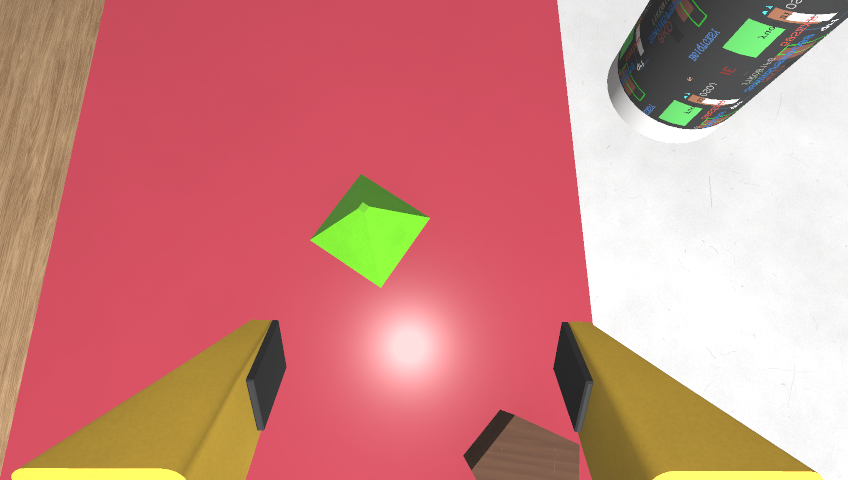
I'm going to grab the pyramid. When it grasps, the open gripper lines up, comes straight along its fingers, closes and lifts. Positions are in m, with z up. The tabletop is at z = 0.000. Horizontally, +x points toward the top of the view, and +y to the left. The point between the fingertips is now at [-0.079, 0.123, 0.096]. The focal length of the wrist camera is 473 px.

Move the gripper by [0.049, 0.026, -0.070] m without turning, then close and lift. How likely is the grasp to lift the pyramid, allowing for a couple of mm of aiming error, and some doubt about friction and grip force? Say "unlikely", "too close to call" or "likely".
unlikely

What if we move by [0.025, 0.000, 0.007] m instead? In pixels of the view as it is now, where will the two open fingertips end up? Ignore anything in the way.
[283, 249] and [557, 251]

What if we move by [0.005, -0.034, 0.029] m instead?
[399, 309] and [739, 311]

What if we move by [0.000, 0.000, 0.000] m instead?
[283, 343] and [557, 345]

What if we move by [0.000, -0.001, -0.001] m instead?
[288, 343] and [560, 345]

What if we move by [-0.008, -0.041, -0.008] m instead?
[428, 373] and [691, 375]

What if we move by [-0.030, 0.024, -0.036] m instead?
[232, 443] and [461, 444]
